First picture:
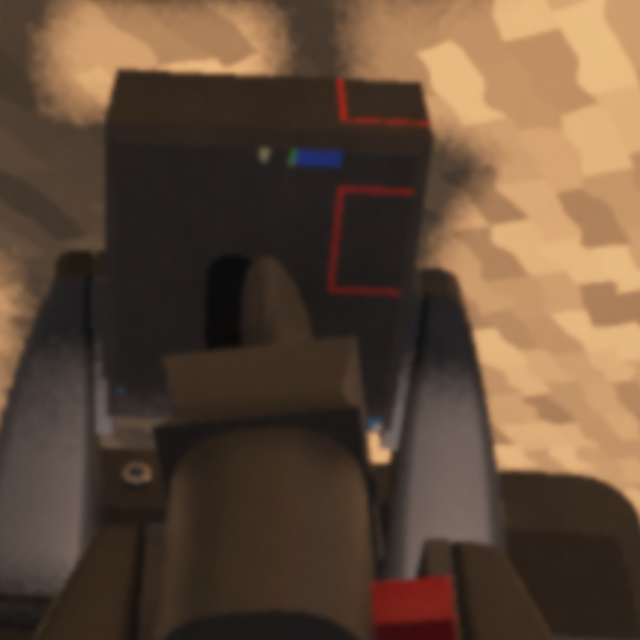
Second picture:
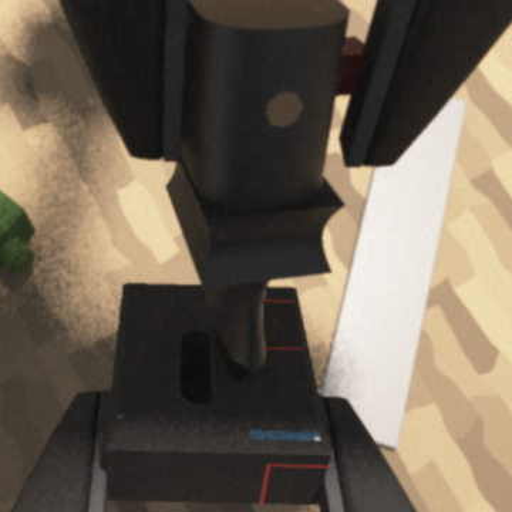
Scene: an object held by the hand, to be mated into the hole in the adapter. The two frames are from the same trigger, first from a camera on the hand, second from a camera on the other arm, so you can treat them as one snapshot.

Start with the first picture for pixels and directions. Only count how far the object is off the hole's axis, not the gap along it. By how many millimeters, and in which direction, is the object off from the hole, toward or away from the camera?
1.6 mm toward the camera

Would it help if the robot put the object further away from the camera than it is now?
Yes

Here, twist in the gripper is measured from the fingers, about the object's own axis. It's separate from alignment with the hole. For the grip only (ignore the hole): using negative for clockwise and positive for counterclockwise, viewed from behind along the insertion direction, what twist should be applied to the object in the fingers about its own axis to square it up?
-12°

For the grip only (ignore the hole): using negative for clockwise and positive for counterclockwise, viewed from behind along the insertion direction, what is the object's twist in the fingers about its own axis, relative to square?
12°

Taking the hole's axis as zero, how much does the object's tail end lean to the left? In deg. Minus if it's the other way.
1

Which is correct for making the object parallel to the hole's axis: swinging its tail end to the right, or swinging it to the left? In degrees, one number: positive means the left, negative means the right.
-1

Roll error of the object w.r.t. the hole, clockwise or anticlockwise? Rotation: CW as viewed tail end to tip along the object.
anticlockwise

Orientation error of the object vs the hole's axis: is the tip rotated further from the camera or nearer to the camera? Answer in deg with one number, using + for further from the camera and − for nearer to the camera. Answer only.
1

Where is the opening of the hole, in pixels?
[230, 317]

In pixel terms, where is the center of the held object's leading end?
[281, 308]

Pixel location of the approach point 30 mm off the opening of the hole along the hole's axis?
[222, 484]

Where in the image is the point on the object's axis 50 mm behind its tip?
[273, 619]

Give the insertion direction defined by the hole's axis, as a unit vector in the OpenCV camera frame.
[0.06, -0.56, 0.83]

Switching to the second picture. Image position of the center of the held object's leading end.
[230, 357]

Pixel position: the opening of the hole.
[197, 365]

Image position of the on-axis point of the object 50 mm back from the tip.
[251, 88]

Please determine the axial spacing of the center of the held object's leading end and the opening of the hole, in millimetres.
0.3 mm

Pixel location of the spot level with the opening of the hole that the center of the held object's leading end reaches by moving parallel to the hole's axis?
[230, 358]

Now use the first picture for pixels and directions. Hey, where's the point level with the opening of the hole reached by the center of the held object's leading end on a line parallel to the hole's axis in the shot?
[281, 307]
